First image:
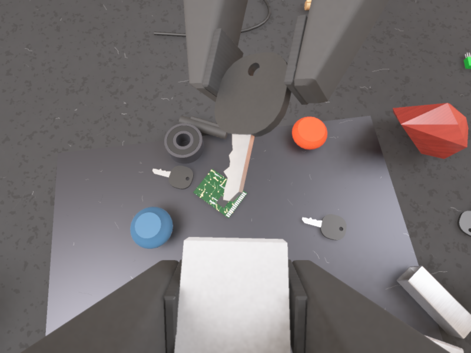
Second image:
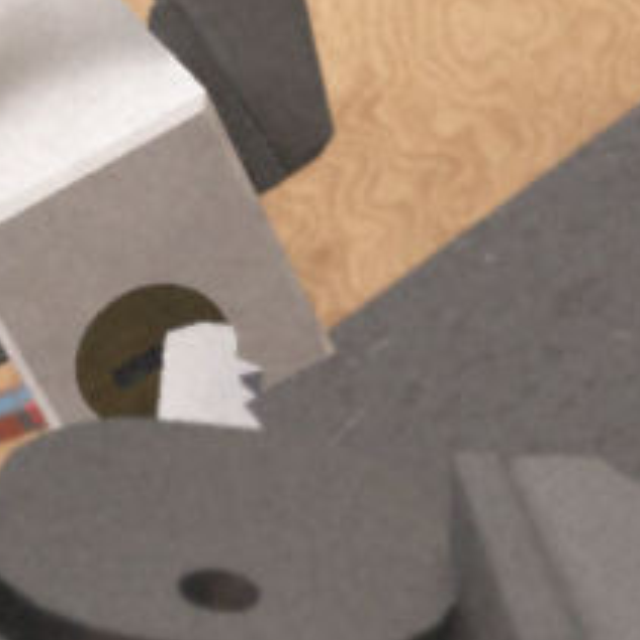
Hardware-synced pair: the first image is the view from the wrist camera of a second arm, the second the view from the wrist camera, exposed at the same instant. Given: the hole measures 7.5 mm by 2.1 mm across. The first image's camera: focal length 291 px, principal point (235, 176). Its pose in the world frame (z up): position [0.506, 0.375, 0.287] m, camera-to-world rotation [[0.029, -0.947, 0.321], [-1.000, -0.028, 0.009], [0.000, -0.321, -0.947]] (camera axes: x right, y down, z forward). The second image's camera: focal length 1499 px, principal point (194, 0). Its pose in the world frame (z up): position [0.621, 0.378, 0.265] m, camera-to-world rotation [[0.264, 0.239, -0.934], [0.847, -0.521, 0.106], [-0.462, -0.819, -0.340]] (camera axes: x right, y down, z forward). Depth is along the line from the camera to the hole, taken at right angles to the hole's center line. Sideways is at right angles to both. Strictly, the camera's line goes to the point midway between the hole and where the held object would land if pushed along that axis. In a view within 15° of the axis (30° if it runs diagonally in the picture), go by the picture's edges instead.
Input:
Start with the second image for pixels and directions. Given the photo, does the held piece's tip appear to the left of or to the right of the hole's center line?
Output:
right

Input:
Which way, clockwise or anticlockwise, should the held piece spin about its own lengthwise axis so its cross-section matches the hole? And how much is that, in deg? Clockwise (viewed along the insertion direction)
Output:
anticlockwise, 32°

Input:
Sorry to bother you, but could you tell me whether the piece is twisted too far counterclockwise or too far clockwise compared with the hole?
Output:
Clockwise

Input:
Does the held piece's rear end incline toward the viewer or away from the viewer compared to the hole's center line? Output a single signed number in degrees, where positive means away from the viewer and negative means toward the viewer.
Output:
-14

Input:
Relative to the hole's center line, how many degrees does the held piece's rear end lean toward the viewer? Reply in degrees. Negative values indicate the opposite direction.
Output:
+14

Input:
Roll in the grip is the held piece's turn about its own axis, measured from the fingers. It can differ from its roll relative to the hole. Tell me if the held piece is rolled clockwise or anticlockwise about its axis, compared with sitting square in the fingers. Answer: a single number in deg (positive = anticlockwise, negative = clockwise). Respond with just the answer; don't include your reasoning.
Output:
-6

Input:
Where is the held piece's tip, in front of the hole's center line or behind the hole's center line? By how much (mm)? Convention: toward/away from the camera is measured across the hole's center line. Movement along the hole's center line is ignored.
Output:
in front, 6 mm
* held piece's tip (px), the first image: (228, 200)
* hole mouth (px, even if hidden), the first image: (244, 245)
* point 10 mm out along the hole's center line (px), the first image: (245, 211)
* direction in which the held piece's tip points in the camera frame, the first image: [-0.21, 0.97, -0.08]
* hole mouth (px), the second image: (155, 358)
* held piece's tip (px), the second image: (215, 336)
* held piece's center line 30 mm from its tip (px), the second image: (215, 535)
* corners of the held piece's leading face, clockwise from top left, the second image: (202, 322), (232, 325), (229, 349), (199, 346)
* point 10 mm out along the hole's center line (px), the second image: (187, 420)
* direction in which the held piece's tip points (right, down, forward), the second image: [0.01, -0.13, 0.99]
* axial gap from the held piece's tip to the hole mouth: 12 mm
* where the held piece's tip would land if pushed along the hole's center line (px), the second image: (175, 270)
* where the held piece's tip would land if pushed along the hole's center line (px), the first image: (226, 243)
